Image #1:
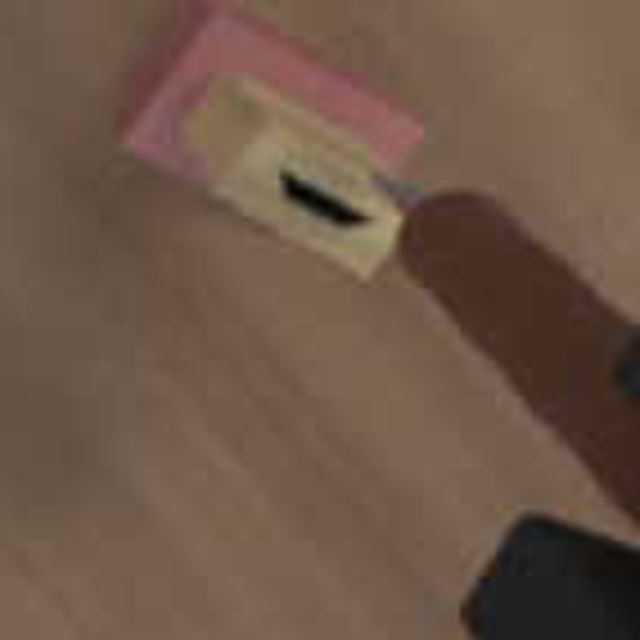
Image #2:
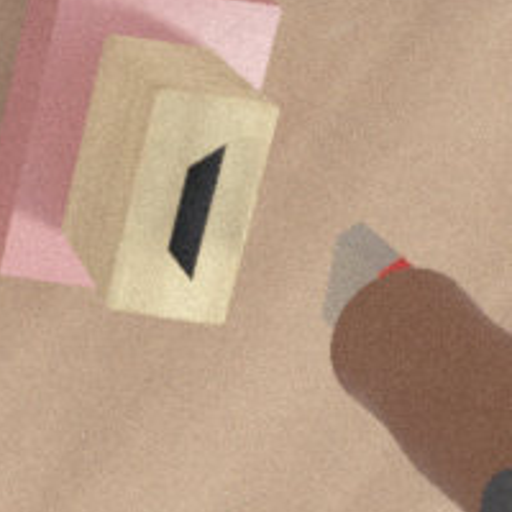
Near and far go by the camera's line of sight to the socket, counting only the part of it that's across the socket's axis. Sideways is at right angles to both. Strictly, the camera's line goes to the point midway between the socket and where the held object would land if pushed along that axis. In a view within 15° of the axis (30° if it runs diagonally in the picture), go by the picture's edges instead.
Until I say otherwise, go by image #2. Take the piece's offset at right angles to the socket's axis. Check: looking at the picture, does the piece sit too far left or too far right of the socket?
Too far right

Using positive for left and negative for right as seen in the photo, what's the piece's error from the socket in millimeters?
-6.1 mm

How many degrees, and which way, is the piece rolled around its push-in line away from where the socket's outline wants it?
5° counterclockwise.

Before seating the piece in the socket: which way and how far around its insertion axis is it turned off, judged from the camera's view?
counterclockwise 5°

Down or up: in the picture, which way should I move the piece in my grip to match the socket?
up

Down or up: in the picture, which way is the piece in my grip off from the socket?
down

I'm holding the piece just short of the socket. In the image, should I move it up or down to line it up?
up

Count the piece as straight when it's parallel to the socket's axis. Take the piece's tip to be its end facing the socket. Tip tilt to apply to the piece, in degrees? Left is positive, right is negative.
-3°
